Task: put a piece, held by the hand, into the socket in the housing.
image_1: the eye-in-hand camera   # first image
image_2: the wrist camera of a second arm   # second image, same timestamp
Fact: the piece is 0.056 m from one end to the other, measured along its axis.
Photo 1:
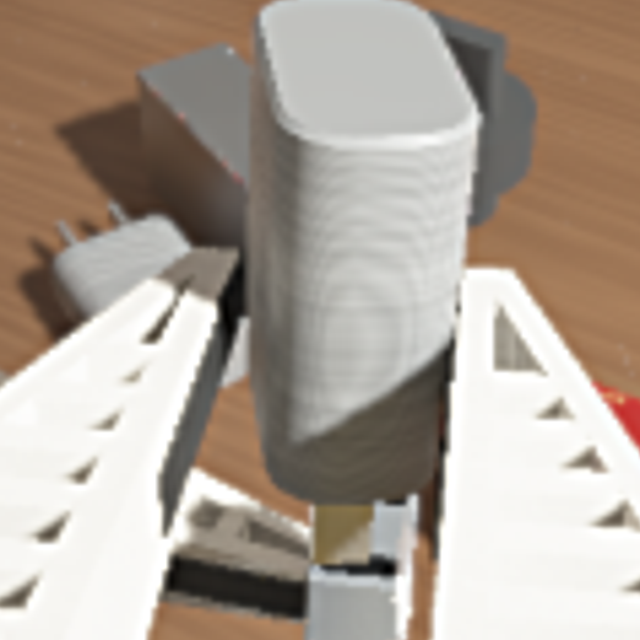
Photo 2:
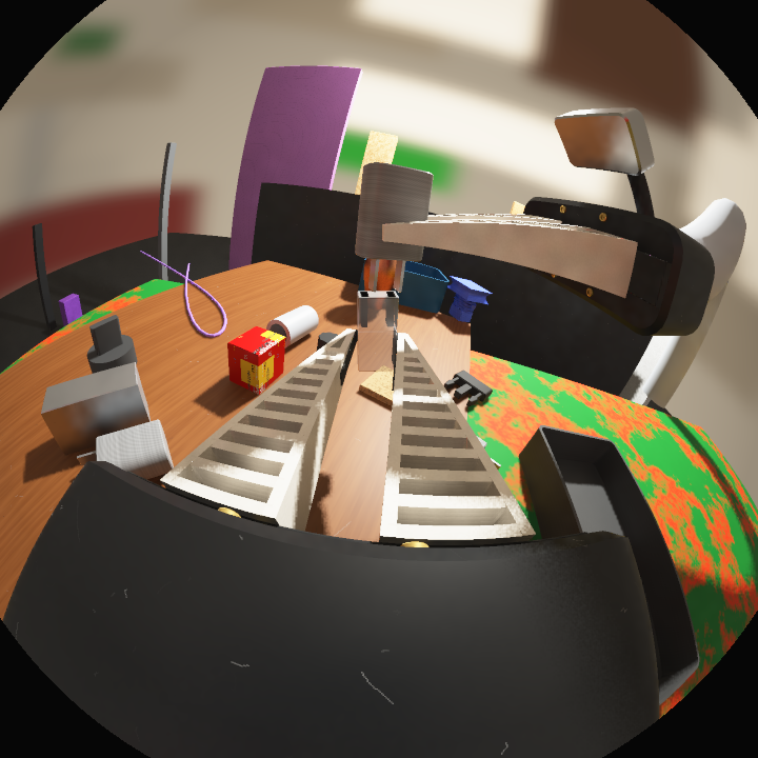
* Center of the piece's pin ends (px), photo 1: [330, 520]
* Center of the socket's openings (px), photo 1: [365, 527]
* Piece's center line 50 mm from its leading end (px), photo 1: [356, 119]
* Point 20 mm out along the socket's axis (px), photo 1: [374, 381]
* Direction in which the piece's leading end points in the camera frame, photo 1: [-0.07, 0.75, 0.66]
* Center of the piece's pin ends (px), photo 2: [384, 290]
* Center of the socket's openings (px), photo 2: [377, 293]
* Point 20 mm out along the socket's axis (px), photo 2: [378, 252]
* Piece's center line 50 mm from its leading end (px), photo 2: [397, 182]
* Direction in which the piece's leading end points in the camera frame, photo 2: [-0.10, 0.86, 0.50]
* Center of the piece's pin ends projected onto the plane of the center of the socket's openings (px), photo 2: [384, 296]
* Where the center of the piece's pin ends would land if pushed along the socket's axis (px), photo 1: [329, 540]
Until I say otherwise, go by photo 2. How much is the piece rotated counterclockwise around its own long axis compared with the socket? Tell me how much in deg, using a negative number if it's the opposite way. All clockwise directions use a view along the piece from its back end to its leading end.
15
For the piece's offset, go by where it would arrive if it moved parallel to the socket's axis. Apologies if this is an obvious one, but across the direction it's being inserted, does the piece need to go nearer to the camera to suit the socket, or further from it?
further
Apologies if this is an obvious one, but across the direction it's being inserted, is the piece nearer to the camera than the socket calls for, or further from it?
nearer
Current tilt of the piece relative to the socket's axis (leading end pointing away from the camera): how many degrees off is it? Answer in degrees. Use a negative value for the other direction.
-2
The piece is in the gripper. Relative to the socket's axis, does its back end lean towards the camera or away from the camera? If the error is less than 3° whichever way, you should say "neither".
neither
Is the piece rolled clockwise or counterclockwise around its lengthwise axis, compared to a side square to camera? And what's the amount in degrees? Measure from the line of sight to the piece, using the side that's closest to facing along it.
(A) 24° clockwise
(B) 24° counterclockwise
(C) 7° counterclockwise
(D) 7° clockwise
B
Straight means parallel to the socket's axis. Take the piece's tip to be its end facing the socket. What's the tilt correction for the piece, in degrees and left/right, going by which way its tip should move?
4° right
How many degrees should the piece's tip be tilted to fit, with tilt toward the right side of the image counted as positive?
4°
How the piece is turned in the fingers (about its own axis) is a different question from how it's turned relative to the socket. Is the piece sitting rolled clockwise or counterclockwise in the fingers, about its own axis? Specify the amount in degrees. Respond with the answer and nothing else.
Counterclockwise, 15°
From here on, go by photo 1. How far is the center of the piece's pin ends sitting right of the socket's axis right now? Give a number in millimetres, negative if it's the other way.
-3.9
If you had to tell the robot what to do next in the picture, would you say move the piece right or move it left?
I'd say move it right.
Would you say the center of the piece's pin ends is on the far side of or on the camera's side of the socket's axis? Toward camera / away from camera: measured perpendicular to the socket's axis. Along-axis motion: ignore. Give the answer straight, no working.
Camera's side
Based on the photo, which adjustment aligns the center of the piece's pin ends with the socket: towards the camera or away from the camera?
Away
